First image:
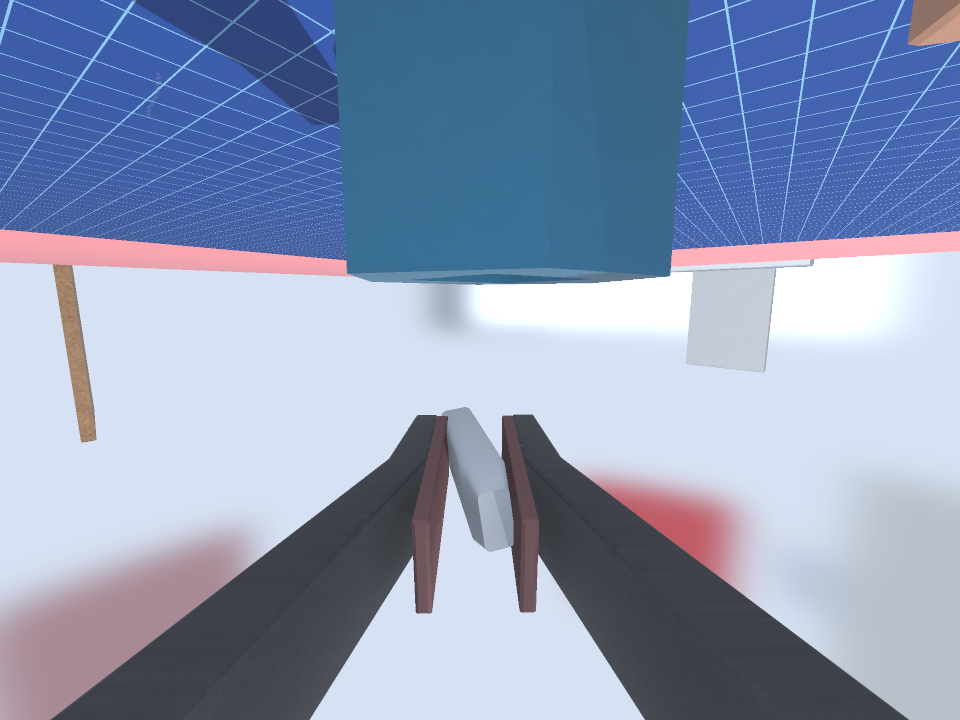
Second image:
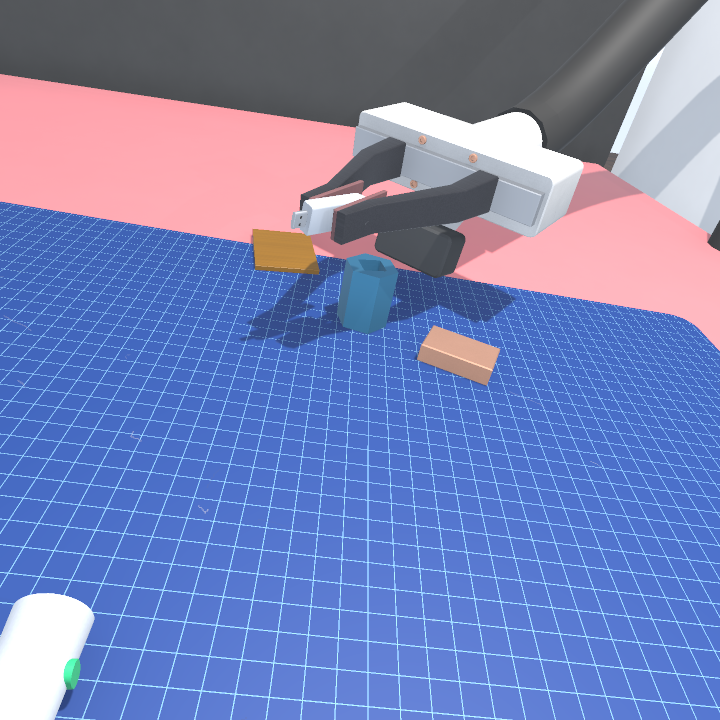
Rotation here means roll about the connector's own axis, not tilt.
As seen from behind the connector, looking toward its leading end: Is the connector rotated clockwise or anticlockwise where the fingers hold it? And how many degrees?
8° anticlockwise
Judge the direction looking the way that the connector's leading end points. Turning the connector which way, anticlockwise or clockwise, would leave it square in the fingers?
clockwise
